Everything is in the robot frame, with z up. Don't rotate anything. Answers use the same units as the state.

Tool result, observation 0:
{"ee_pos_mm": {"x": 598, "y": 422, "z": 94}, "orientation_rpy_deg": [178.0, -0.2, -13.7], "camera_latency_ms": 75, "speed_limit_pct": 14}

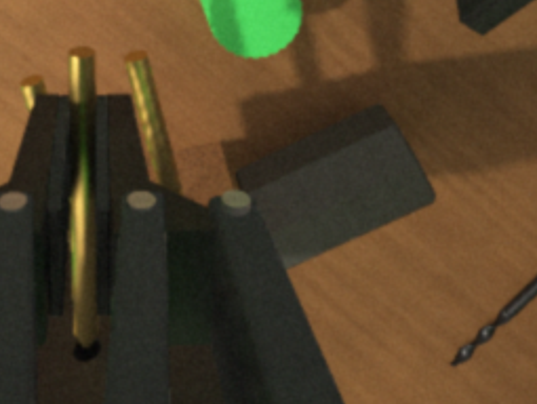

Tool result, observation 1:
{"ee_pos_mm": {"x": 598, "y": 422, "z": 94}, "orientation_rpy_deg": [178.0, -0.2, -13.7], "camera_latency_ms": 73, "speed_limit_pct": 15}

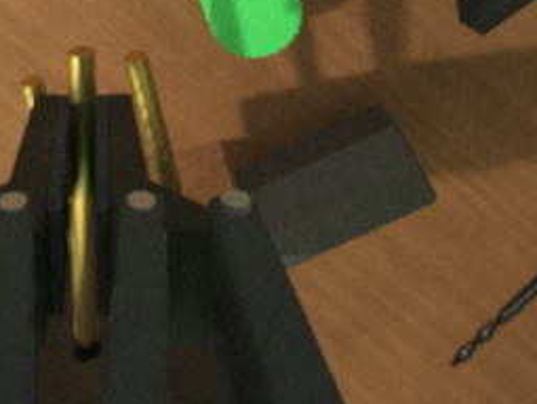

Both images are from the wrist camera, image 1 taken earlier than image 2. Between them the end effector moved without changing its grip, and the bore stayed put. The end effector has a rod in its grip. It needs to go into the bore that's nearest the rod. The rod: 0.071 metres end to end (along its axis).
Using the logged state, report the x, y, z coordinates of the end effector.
{"x": 598, "y": 422, "z": 94}
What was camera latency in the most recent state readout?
73 ms
